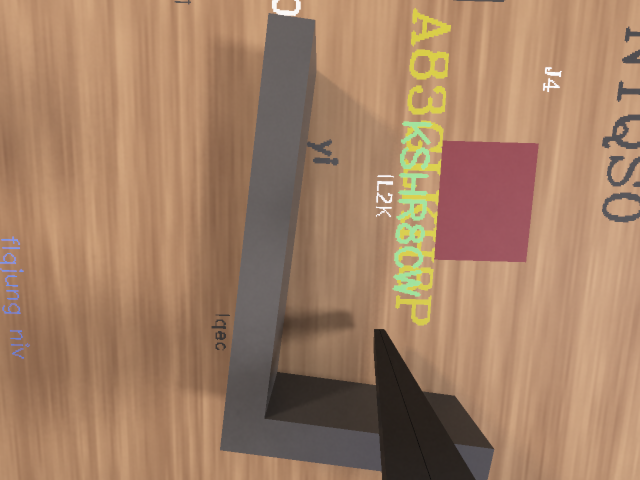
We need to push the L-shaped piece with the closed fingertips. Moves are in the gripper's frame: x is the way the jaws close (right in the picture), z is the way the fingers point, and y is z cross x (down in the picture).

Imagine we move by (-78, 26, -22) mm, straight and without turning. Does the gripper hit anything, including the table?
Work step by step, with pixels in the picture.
Path of the gripper's tip: (378, 335) to (192, 431)
Height above the table: 13 mm to 28 mm
After 48 mm, a finger hits the L-shaped piece at (266, 396).
Answer: Yes.

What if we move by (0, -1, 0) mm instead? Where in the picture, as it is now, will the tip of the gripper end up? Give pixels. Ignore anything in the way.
(378, 334)

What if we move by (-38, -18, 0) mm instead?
(288, 302)

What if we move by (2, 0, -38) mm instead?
(410, 418)

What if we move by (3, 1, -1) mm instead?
(384, 339)
